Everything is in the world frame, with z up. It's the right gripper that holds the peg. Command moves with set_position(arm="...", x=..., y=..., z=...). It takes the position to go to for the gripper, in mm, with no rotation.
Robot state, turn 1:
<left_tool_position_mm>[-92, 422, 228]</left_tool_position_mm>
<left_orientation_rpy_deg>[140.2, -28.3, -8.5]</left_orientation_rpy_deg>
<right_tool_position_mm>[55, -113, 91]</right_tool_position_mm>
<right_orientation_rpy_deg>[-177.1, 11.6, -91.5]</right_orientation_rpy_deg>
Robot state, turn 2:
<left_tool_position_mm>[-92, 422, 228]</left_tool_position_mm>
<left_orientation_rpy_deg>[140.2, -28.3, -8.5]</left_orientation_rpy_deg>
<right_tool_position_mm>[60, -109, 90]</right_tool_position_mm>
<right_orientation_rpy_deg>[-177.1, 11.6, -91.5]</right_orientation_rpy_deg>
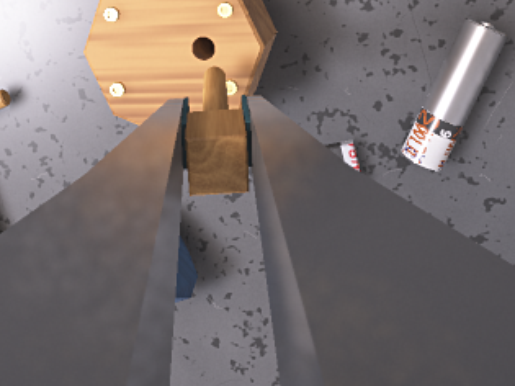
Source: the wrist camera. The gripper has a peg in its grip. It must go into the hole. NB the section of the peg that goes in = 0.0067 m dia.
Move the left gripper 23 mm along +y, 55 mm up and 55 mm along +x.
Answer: set_position(arm="left", x=-37, y=445, z=283)
